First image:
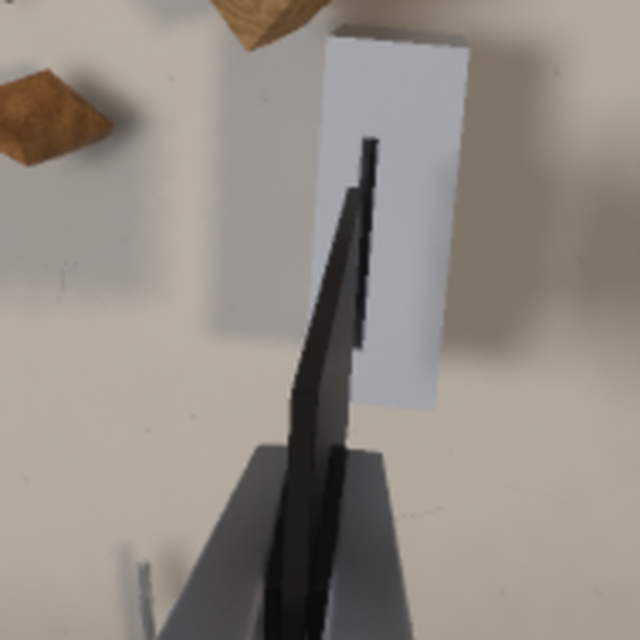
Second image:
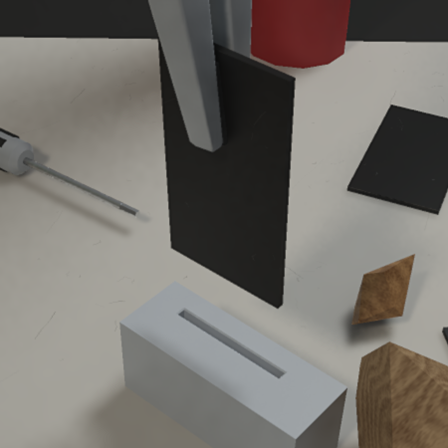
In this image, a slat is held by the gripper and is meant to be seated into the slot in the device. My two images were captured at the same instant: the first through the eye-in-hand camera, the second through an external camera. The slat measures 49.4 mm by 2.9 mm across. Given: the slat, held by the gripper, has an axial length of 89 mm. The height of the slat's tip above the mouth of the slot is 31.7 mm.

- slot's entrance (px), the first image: [362, 247]
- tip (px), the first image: [348, 309]
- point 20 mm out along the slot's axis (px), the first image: [355, 274]
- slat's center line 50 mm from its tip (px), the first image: [325, 431]
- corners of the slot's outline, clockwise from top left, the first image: [362, 137], [378, 139], [362, 350], [347, 349]
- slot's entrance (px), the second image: [229, 342]
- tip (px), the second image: [225, 275]
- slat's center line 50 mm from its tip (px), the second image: [224, 160]
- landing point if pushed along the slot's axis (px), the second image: [223, 337]
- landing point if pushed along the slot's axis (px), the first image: [360, 261]
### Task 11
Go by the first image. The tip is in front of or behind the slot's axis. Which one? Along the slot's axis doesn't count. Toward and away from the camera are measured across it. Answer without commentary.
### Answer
behind
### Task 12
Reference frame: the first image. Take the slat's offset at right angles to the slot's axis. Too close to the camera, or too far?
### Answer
Too far.
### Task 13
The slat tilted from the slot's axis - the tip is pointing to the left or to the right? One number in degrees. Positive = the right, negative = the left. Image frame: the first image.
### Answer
-1.4
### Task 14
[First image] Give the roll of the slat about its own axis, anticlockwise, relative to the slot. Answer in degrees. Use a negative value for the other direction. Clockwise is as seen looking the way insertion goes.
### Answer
+0.6
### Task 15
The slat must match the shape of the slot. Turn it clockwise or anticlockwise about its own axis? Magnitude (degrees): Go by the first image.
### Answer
clockwise, 0.6°
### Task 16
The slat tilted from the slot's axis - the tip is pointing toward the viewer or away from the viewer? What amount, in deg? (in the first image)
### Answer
toward, 0.5°
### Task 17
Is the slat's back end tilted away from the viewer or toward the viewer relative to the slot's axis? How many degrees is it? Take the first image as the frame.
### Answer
away, 0.5°
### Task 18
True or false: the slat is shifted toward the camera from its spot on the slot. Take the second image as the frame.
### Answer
False
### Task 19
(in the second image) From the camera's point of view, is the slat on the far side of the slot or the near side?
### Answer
The far side
